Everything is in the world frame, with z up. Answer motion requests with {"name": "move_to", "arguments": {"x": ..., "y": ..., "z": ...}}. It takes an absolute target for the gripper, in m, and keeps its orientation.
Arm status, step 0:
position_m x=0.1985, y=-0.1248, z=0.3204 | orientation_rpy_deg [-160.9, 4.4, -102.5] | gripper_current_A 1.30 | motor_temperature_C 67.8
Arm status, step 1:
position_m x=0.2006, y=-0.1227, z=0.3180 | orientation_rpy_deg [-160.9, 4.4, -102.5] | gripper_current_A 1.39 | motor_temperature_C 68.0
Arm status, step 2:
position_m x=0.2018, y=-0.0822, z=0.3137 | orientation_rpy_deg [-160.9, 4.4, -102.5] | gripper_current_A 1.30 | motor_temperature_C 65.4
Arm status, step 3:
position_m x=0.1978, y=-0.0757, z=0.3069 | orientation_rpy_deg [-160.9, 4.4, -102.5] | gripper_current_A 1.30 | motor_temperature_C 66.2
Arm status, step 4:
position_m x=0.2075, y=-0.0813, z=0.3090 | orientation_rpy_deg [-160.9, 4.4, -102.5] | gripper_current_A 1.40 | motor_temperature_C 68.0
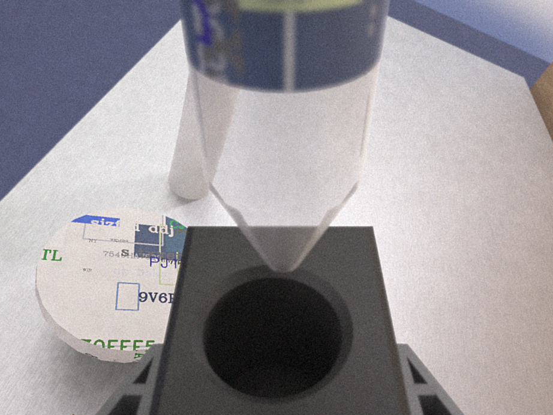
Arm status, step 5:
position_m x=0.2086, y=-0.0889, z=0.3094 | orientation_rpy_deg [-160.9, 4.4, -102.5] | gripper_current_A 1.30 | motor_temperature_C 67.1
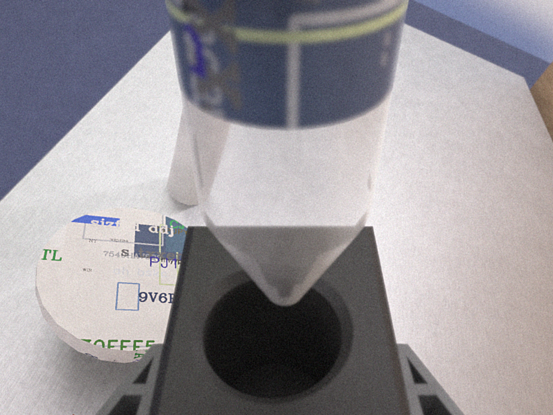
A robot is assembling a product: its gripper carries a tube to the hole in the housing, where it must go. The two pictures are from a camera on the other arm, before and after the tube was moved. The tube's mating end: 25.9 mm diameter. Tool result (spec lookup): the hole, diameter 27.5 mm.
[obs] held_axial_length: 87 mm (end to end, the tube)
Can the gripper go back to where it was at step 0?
{"name": "move_to", "arguments": {"x": 0.1985, "y": -0.1248, "z": 0.3204}}

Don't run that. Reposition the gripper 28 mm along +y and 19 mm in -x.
{"name": "move_to", "arguments": {"x": 0.1896, "y": -0.0609, "z": 0.3094}}

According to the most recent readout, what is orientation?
[-160.9, 4.4, -102.5]
